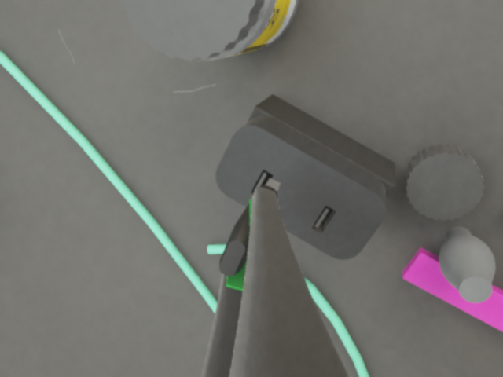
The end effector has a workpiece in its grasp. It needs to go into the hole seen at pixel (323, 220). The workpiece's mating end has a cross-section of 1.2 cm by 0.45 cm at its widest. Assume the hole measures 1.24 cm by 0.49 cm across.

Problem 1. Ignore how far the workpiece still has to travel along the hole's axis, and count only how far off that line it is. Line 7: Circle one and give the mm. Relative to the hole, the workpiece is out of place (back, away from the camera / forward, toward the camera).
Forward, toward the camera, 11.6 mm

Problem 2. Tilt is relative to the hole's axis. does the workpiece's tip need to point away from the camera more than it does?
yes

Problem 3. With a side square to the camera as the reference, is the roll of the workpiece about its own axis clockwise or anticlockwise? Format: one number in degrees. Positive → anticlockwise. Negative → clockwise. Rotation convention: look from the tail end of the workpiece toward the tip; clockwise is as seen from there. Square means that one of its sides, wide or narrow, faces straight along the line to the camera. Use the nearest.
4.8

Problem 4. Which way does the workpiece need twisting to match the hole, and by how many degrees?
Clockwise, 4.3°

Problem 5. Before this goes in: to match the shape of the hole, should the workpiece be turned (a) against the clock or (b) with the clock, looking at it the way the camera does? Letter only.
b

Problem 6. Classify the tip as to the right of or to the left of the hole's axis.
left

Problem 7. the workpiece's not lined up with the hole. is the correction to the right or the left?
to the right
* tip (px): x=269, y=194
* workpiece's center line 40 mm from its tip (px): x=236, y=250
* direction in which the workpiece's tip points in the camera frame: [0.27, -0.39, 0.88]
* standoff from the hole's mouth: 23.9 mm
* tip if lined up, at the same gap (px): x=315, y=246
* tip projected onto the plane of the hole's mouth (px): x=282, y=173
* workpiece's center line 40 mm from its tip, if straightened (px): x=235, y=245
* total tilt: 2.7 degrees
